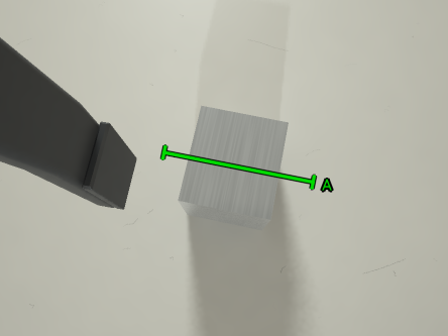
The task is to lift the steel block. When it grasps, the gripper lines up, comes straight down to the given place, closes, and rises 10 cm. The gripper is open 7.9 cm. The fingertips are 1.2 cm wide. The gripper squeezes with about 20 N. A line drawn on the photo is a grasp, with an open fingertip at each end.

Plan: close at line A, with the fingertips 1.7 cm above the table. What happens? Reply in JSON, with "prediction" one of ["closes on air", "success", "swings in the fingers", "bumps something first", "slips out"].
{"prediction": "success"}
